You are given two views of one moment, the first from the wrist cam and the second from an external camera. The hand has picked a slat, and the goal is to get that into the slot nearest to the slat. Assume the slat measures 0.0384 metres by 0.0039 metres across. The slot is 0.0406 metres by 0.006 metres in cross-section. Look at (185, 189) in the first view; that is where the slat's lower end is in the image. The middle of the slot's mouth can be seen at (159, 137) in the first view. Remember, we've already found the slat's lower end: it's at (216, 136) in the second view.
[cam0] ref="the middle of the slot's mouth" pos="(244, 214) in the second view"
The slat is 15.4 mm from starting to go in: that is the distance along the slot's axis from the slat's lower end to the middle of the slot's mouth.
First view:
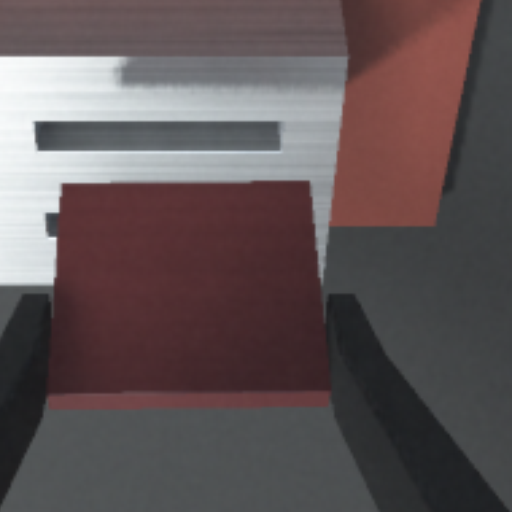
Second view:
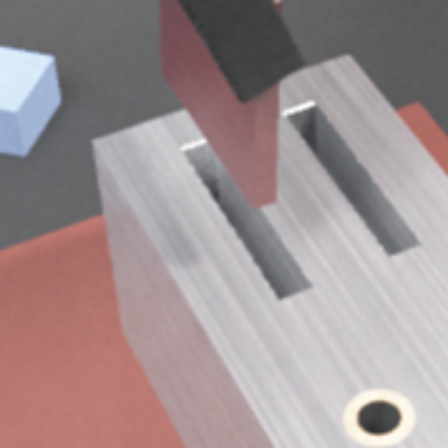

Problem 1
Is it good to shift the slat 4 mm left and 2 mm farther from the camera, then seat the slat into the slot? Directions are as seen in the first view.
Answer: No. Tilt the slat's tail end 5° closer to the camera, pivoting on its leading end. Then make that move, and slide it straight in.
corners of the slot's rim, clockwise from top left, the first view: (34, 122), (282, 122), (280, 151), (37, 151)
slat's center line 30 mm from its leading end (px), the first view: (188, 344)
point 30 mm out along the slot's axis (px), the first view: (155, 265)
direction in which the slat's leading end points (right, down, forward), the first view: [-0.01, -0.80, 0.59]
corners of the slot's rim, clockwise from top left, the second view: (181, 149), (213, 137), (313, 286), (279, 299)
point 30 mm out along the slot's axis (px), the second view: (232, 80)
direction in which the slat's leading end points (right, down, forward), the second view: [-0.10, 0.80, 0.59]
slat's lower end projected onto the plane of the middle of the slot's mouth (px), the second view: (222, 202)
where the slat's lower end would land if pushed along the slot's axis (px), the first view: (185, 127)
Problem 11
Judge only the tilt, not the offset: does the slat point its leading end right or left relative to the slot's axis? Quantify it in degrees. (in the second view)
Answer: left, 4°
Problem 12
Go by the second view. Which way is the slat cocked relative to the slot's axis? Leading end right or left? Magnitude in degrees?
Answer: left, 4°
